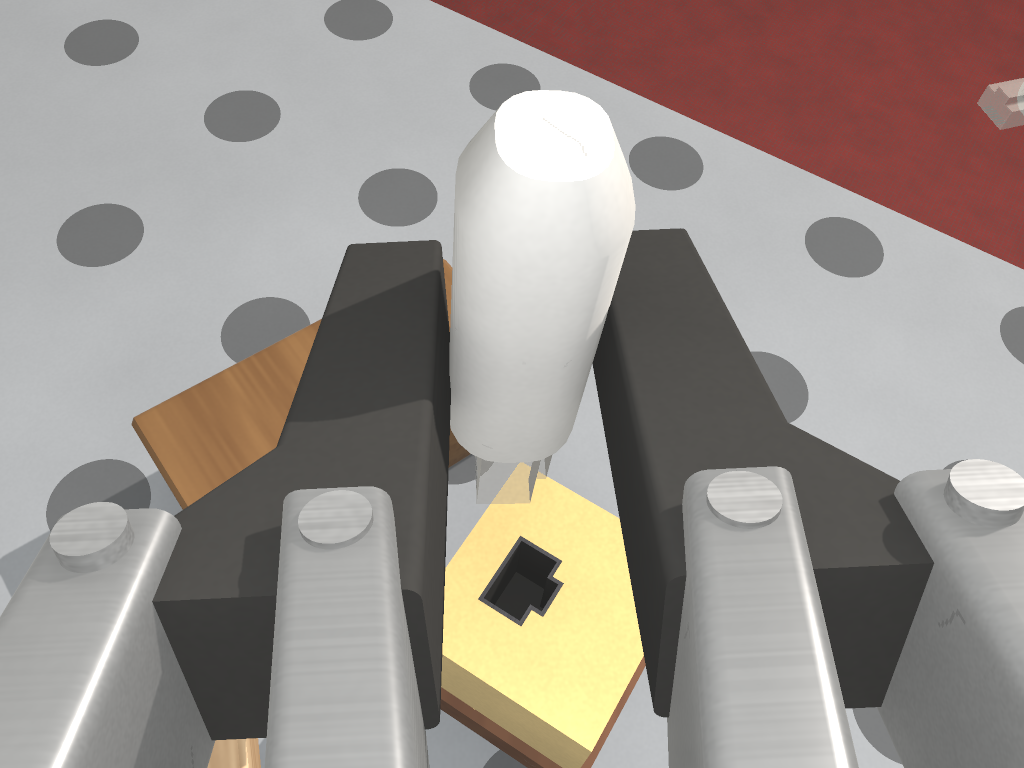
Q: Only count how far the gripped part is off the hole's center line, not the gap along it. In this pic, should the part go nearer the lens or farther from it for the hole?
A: Farther
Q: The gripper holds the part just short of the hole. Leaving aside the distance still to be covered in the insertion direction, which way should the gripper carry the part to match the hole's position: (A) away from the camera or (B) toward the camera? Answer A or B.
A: A
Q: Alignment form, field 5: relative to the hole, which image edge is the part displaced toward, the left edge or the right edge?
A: Left edge
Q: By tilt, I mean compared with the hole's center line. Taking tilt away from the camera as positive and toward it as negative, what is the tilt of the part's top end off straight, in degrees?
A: -2°
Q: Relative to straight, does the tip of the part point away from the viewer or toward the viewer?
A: away
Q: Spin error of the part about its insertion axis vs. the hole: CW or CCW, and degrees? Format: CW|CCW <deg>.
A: CCW 35
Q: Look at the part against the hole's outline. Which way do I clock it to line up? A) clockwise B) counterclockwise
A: A
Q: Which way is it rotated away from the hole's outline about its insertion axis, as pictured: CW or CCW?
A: CCW
